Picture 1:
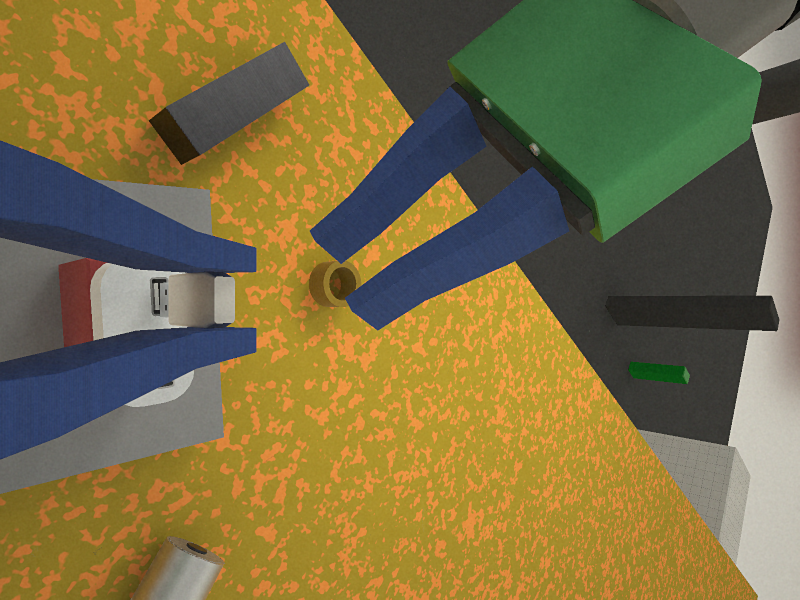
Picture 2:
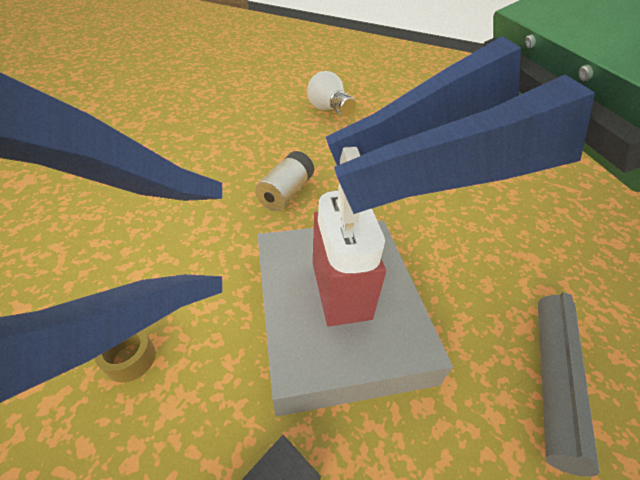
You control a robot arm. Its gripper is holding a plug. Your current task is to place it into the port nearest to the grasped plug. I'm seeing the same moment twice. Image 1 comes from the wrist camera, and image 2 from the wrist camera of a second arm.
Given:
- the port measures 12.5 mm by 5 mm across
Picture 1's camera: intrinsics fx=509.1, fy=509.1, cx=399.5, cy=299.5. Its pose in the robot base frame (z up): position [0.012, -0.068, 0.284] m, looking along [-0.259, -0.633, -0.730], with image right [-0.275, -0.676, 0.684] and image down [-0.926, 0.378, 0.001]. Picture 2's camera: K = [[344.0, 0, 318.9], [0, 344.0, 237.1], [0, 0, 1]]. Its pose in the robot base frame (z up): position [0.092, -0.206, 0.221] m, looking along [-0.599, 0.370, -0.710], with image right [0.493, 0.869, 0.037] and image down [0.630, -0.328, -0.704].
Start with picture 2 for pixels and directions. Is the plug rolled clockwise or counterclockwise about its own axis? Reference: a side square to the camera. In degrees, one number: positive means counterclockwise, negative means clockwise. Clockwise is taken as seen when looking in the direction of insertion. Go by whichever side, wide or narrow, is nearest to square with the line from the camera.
14
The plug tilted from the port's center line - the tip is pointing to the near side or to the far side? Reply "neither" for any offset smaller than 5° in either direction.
neither
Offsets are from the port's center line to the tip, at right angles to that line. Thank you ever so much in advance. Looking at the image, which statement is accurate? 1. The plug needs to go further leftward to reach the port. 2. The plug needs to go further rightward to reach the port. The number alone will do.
2
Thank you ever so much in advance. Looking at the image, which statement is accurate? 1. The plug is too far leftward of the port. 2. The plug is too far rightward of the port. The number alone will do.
1
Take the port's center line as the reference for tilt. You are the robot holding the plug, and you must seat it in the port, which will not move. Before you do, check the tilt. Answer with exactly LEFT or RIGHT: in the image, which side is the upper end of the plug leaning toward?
LEFT
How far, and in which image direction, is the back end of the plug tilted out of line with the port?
2° to the left
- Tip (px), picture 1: [166, 299]
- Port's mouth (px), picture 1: [160, 296]
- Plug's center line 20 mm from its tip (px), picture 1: [189, 299]
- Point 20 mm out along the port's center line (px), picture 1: [180, 296]
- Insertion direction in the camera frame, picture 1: [-0.68, 0.00, 0.73]
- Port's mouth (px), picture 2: [348, 235]
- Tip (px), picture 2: [346, 229]
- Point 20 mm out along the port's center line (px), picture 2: [352, 206]
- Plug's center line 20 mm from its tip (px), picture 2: [348, 200]
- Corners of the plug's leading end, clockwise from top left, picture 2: [340, 222], [348, 221], [352, 237], [344, 238]
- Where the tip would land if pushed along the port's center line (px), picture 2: [345, 233]
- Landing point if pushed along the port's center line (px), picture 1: [163, 299]
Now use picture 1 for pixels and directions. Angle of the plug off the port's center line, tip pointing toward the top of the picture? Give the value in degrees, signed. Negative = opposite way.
0
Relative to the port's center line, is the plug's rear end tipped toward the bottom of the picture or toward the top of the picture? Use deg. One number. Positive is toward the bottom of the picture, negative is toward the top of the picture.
0
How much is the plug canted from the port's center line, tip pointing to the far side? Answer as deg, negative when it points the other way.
-2
